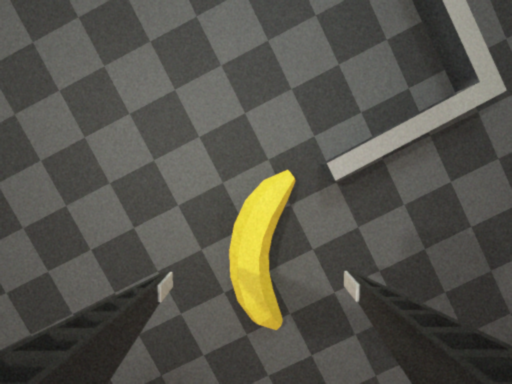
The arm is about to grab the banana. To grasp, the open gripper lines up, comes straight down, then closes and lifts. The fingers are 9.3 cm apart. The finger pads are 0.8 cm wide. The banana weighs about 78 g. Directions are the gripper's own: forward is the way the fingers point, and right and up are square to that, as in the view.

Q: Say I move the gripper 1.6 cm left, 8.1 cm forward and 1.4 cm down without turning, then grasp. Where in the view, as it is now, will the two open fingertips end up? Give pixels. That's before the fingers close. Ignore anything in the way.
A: (187, 255) and (293, 254)

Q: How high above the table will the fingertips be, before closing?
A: 0.9 cm

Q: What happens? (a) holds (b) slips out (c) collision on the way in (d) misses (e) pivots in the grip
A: a

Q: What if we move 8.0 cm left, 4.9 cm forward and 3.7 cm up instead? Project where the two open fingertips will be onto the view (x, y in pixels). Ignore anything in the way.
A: (86, 202) and (211, 201)

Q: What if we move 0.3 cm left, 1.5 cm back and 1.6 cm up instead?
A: (155, 261) and (350, 260)

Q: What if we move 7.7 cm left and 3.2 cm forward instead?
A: (75, 259) and (212, 259)

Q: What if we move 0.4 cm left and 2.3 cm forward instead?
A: (179, 263) and (325, 263)

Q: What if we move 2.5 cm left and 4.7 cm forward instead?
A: (161, 251) and (287, 251)

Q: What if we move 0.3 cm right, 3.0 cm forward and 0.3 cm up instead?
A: (192, 255) and (332, 254)
